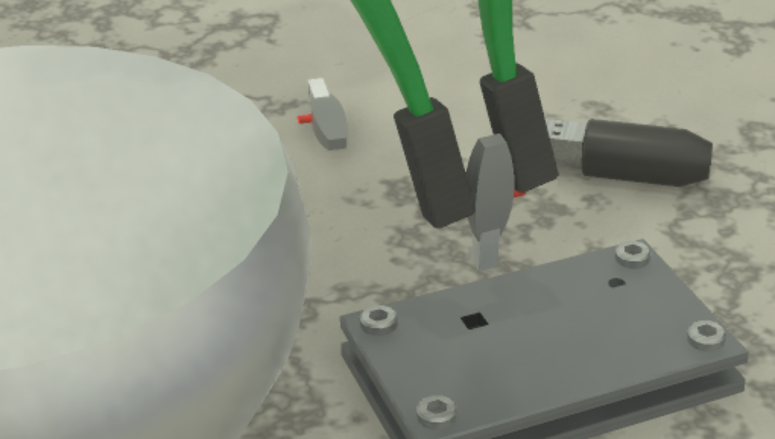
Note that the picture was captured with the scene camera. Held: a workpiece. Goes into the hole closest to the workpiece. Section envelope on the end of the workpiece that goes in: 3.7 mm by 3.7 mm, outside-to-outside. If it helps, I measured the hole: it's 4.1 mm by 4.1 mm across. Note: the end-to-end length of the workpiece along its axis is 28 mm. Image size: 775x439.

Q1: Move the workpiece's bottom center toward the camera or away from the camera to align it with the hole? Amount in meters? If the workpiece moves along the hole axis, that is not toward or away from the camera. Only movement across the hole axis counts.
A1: 0.0017 m toward
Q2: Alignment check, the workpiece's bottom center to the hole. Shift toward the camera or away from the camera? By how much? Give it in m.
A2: 0.0017 m toward
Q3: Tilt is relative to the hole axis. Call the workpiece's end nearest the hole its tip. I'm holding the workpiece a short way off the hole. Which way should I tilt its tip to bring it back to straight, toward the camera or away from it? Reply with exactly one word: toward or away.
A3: toward
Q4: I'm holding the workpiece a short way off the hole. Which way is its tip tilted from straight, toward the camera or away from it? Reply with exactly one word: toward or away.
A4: away
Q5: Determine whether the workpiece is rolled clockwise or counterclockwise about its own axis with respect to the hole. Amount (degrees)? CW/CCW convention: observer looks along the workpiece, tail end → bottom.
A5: Can't tell exactly from this view: probably between 7° clockwise and 21° counterclockwise. I'd look again from closer, or from another side.
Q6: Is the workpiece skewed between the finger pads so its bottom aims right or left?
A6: Left
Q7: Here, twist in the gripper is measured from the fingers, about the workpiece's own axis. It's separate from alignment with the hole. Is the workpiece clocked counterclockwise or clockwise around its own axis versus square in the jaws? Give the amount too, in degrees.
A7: Unclear from this view: probably between 27° clockwise and 2° counterclockwise. A closer look or another angle would help.
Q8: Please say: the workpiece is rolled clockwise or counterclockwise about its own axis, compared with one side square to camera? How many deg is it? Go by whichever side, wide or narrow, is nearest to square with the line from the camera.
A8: Hard to tell from this view: somewhere between 4° counterclockwise and 33° counterclockwise. I'd look again from closer, or from another side.
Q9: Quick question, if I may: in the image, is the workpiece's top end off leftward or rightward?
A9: It is off 2° rightward.
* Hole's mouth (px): (474, 321)
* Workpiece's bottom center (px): (484, 262)
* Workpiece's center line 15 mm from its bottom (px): (488, 198)
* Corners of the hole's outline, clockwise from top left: (459, 317), (480, 312), (489, 324), (468, 330)
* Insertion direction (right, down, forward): [-0.01, 0.86, 0.50]
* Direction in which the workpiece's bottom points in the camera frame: [-0.05, 0.80, 0.60]
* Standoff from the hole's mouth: 0.0117 m
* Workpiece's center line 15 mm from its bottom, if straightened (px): (485, 192)
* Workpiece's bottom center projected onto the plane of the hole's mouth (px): (483, 315)
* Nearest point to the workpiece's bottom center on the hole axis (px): (474, 268)
